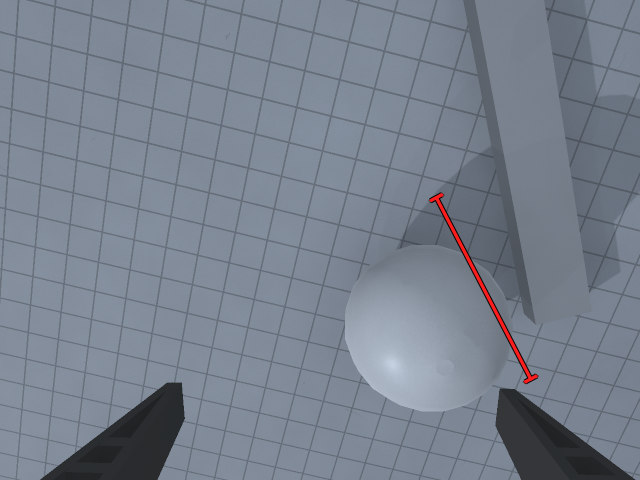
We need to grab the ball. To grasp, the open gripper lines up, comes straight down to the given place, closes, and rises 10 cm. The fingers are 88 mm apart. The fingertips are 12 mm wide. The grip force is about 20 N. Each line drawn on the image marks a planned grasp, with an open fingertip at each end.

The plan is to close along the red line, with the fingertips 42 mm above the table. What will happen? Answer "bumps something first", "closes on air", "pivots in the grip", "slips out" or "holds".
slips out
